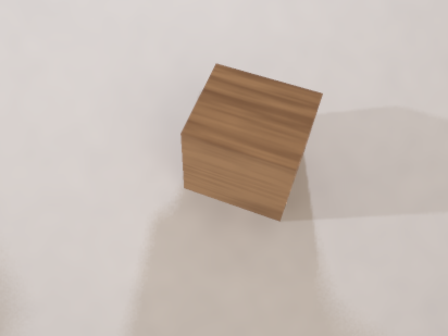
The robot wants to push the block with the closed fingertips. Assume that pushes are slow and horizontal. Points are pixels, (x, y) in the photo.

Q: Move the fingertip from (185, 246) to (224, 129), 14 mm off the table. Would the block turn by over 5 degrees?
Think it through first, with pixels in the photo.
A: In the photo, it goes mostly up.
The center of mass is at (248, 144). Projected to the push's height, it's at (247, 151).
The push's line passes left of the center of mass.
Pushing up, left of the center of mass, turns it clockwise.
Answer: Yes
